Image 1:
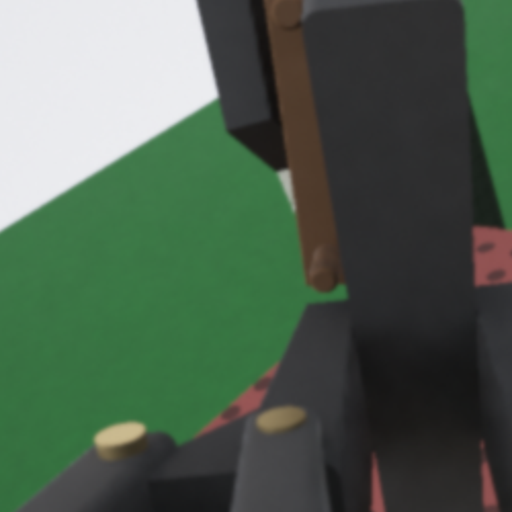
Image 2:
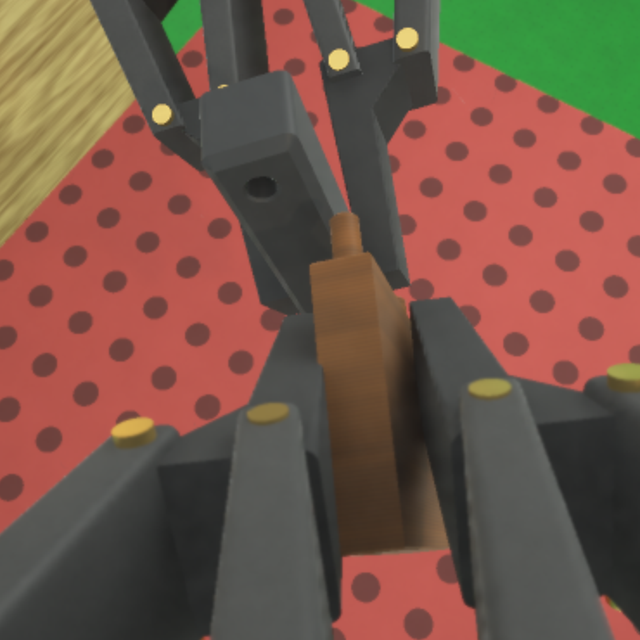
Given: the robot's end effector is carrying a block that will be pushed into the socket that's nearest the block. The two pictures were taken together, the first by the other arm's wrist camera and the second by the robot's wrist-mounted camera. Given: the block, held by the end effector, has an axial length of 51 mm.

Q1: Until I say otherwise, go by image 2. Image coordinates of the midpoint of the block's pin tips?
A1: (372, 264)
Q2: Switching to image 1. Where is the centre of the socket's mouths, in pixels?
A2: (403, 169)
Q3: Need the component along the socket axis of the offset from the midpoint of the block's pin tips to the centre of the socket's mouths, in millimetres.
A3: 6 mm
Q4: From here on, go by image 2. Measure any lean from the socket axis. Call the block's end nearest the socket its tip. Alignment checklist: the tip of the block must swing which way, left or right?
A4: left
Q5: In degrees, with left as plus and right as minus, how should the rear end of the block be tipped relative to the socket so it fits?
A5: -2°
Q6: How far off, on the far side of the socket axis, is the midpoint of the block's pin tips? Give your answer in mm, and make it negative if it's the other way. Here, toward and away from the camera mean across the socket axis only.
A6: -2
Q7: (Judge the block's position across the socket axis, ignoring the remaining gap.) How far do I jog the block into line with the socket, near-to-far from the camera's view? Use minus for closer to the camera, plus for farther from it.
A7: +2 mm
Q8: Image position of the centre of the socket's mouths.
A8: (299, 254)
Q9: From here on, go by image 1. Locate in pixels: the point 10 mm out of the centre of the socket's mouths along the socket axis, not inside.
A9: (399, 133)
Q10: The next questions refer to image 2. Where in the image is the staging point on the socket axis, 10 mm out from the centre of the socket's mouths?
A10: (304, 299)
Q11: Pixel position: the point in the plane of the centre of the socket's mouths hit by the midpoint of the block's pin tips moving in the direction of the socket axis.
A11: (368, 237)
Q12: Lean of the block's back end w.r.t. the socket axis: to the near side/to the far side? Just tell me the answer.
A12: Far side
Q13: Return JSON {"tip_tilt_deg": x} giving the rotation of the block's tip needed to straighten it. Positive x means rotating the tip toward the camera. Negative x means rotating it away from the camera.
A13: {"tip_tilt_deg": -11}
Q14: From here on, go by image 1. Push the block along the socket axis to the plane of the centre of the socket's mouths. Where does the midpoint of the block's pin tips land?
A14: (305, 181)
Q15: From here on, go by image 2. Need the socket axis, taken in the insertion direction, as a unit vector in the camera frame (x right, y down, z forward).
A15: [-0.12, -0.88, 0.47]
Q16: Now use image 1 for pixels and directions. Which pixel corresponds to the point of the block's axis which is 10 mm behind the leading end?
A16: (315, 135)
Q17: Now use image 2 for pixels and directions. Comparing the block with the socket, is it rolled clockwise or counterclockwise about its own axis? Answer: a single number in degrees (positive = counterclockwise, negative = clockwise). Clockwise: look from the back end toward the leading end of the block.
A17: 1
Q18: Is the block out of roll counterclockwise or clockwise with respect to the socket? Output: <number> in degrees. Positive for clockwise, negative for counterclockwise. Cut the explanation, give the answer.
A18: -1
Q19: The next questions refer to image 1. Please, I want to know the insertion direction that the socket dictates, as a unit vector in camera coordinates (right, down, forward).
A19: [0.05, 0.66, -0.75]
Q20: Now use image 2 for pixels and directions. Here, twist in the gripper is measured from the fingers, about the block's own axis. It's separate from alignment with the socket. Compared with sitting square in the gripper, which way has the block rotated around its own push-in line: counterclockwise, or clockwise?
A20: It has rotated counterclockwise, by 11 degrees.
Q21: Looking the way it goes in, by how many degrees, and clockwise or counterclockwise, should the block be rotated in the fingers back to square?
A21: It should be rotated 11° clockwise back to square.
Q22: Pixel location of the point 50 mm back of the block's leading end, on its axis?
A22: (406, 547)
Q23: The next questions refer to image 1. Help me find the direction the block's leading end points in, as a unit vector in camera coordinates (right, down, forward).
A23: [-0.04, 0.53, -0.85]
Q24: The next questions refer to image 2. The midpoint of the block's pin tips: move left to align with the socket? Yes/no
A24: Yes
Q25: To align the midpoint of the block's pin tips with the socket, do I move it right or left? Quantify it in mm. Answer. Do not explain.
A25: Left, 13 mm
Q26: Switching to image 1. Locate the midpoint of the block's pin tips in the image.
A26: (307, 159)
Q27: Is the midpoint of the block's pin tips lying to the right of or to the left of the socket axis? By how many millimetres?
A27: Left, 13 mm
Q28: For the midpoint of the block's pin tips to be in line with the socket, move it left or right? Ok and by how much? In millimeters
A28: Right, 13 mm
